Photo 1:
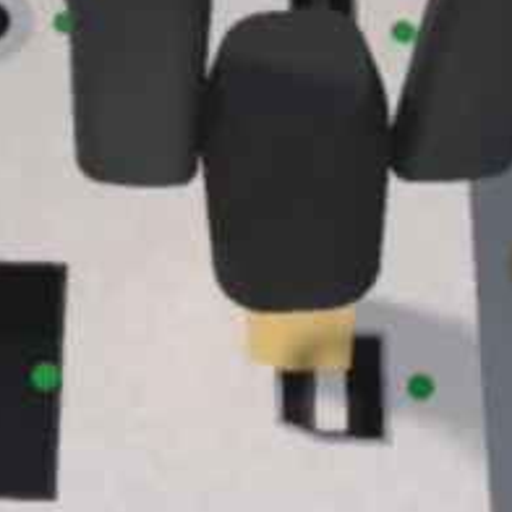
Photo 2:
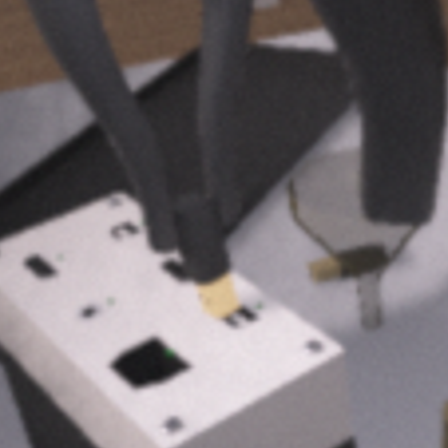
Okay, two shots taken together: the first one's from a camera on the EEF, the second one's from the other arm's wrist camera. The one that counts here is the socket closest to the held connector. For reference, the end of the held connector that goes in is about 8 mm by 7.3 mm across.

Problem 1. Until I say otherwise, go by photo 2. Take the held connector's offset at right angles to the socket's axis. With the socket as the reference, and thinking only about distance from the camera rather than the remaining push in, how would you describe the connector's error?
Further from the camera than the target
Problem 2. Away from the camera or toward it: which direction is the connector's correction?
Toward the camera.
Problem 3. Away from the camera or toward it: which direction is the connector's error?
Away from the camera.
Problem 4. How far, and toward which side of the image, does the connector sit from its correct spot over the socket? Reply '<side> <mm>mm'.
left 4mm
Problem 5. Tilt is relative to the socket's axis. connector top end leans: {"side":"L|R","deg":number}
{"side":"L","deg":6}
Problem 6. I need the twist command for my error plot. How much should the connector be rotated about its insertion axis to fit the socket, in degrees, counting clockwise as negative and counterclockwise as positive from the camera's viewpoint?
-3°
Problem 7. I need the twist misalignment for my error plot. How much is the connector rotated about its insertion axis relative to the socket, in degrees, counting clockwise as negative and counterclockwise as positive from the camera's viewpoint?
3°
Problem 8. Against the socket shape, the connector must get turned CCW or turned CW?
CW
